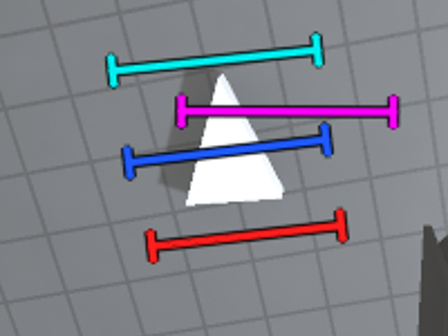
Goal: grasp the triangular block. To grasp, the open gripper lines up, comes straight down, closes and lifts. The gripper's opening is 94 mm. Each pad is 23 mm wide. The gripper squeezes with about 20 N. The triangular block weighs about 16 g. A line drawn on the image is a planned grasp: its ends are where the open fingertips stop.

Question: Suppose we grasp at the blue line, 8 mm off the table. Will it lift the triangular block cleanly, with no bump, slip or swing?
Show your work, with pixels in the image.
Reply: Open fingertips: [128, 162] and [326, 139]
Way in: clear.
The fingers overlap it by 5 mm from their tips.
Width at the pads: 35 mm
Once gripped, the pads press on it about 20° from head-on.
Weight: about 16 g
Center of mass: [230, 157], 3 mm horizontally from the middle of where it's gripped
The pads can hold that.
Answer: Yes.
